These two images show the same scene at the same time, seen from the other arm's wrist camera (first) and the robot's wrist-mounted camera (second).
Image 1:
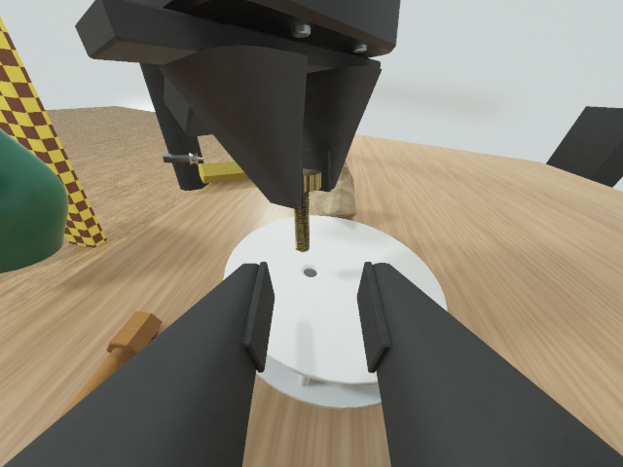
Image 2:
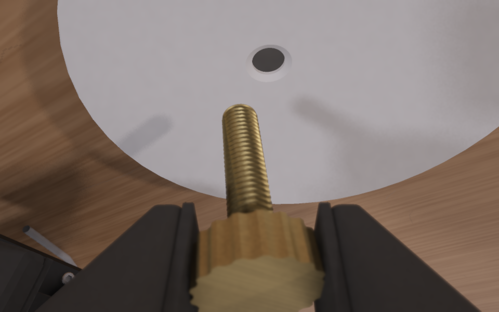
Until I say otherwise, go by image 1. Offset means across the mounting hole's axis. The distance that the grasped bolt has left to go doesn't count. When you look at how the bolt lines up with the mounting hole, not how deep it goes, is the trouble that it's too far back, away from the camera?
No
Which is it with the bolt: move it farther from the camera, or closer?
Move it farther from the camera, 5.7 mm.
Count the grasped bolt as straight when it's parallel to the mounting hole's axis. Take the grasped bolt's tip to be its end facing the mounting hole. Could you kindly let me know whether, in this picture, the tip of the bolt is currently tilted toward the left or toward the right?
The tip is tilted toward the right.
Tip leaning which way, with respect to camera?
Toward the camera.
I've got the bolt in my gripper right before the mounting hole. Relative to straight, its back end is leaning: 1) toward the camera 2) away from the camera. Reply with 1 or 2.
2
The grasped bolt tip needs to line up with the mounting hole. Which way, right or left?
right
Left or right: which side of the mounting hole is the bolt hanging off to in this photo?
left
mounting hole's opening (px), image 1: (310, 271)
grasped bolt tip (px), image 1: (302, 249)
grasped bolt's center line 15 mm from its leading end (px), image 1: (301, 223)
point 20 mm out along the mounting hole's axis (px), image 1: (314, 245)
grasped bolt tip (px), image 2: (239, 117)
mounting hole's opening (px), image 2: (268, 64)
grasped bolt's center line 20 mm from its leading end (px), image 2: (246, 184)
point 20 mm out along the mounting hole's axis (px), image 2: (276, 121)
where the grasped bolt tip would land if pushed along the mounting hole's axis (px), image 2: (236, 58)
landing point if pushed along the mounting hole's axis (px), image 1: (299, 276)
